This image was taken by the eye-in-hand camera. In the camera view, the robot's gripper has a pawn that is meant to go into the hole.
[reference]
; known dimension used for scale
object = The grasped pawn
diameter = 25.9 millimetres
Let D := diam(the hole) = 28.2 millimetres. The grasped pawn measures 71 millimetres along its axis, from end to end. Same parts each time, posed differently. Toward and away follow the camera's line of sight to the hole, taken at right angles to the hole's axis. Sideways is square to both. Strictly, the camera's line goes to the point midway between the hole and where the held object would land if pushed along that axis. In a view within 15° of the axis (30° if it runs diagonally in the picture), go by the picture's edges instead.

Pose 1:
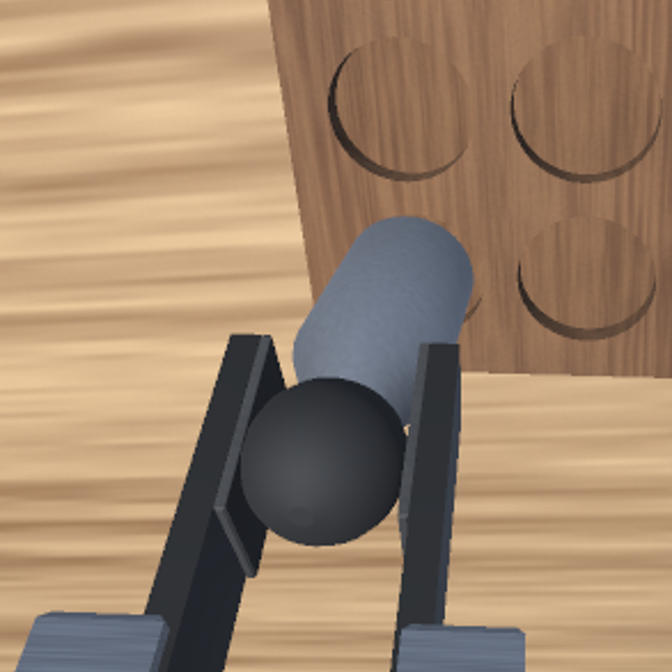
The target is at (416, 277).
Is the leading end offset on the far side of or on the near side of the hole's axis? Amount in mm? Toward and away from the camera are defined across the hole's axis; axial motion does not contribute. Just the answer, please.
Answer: 2 mm to the near side
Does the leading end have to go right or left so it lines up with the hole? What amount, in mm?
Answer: 1 mm right
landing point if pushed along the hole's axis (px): (413, 268)

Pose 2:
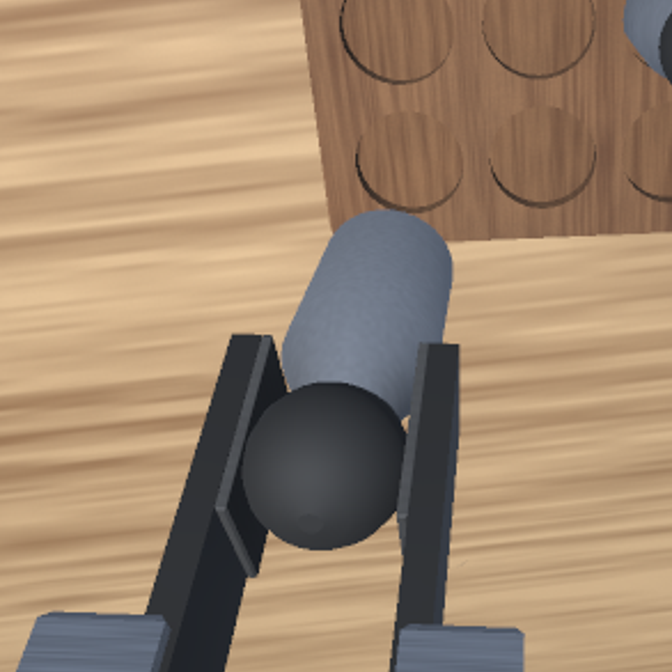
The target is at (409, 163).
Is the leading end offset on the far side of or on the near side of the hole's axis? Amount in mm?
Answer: 2 mm to the far side
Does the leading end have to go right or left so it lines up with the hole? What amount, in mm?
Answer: 2 mm left
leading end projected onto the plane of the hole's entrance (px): (415, 173)

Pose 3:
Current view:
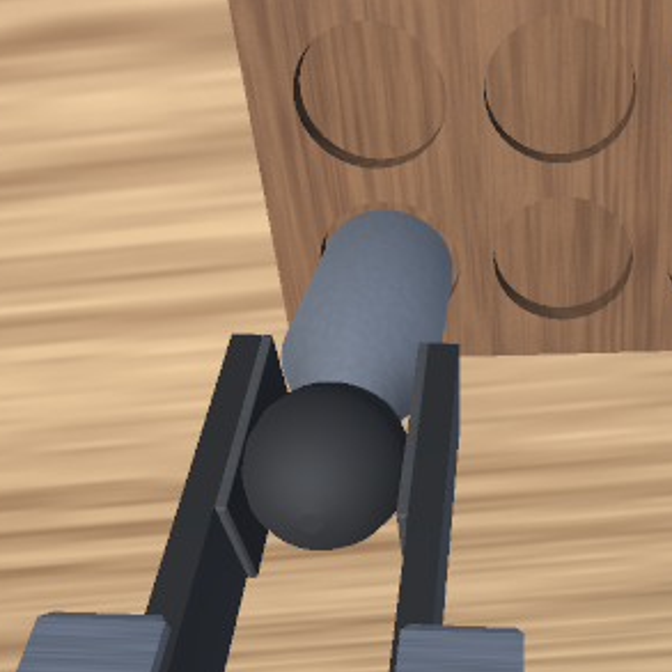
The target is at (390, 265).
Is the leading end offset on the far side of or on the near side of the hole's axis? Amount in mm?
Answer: 0 mm
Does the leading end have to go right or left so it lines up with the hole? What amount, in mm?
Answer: 0 mm
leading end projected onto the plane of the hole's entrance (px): (390, 265)

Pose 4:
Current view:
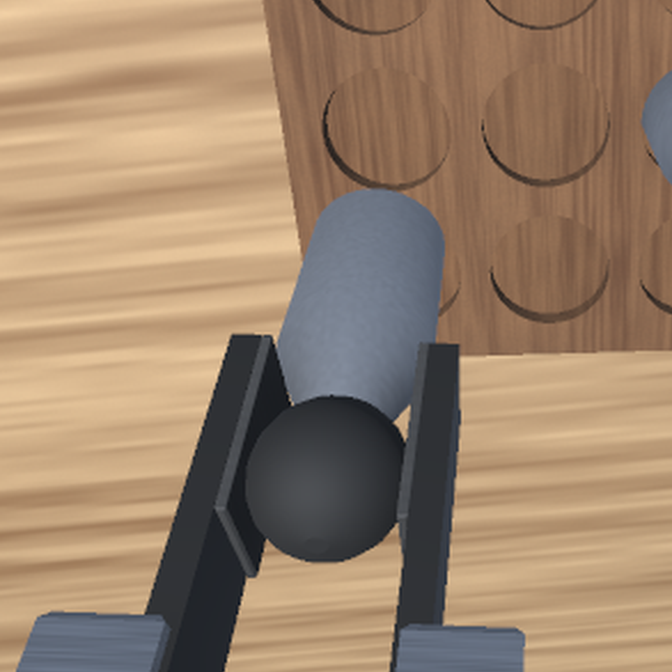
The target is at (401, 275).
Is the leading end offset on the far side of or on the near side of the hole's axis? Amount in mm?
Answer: 19 mm to the near side
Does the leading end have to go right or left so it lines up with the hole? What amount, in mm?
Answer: 7 mm right
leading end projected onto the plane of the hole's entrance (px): (398, 195)

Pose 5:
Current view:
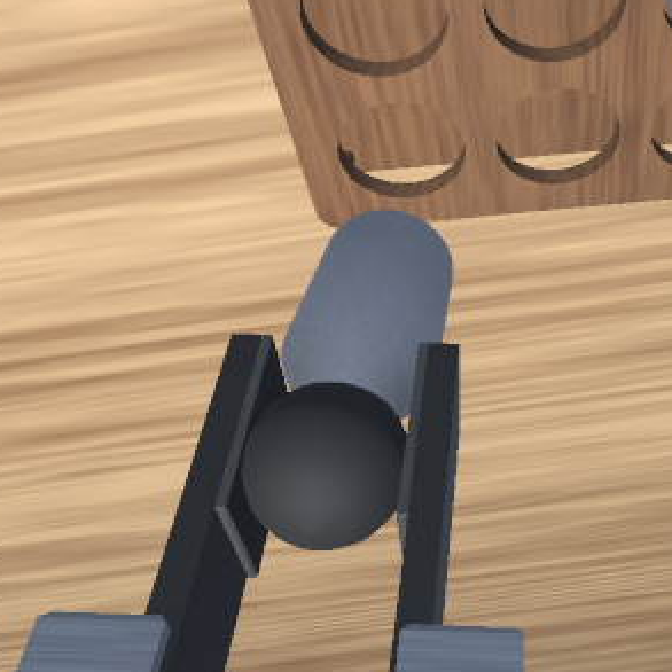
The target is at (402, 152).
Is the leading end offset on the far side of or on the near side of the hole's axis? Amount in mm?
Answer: 3 mm to the far side
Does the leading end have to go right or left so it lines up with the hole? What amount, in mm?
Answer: 2 mm right
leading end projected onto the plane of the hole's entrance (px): (392, 162)

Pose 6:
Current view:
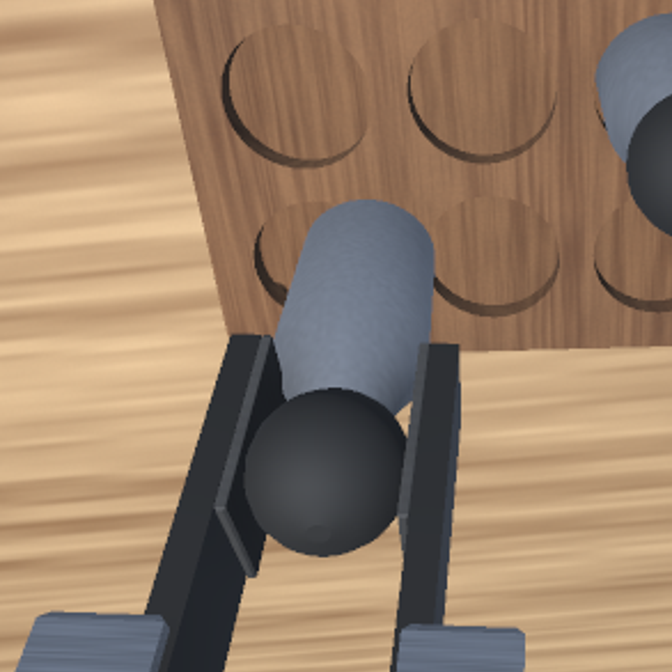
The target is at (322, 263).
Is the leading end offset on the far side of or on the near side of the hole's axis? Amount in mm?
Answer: 8 mm to the near side
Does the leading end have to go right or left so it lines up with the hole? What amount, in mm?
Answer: 8 mm left
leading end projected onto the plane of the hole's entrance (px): (373, 245)

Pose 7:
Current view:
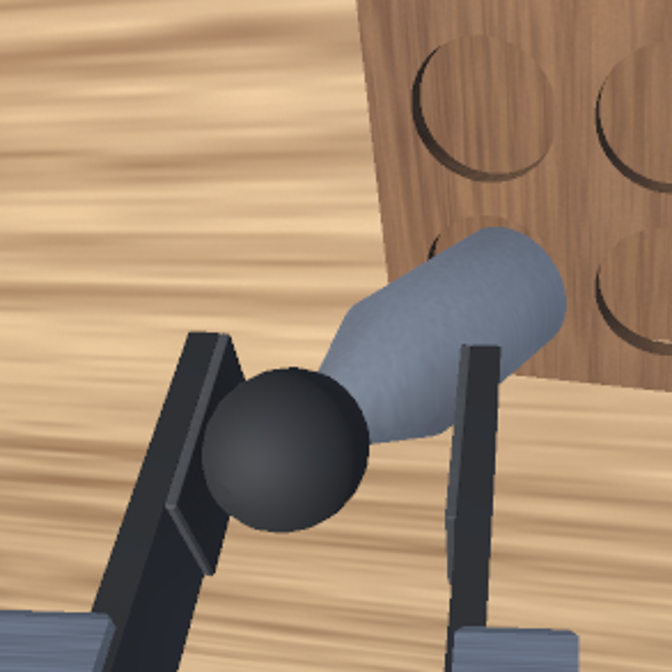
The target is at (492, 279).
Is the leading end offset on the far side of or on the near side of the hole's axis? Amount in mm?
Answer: 3 mm to the near side
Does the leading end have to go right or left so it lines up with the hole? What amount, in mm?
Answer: 4 mm left
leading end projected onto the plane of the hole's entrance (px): (515, 278)

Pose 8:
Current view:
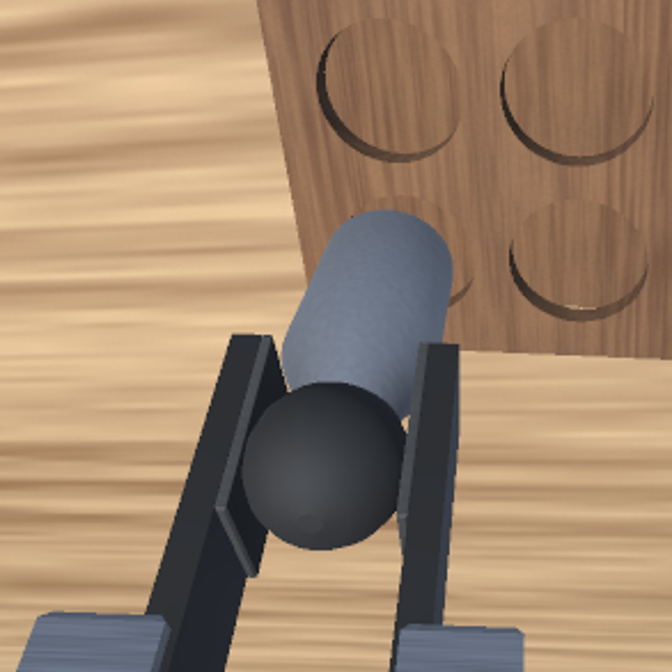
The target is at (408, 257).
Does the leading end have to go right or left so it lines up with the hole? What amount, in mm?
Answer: 2 mm right
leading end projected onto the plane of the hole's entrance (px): (395, 256)
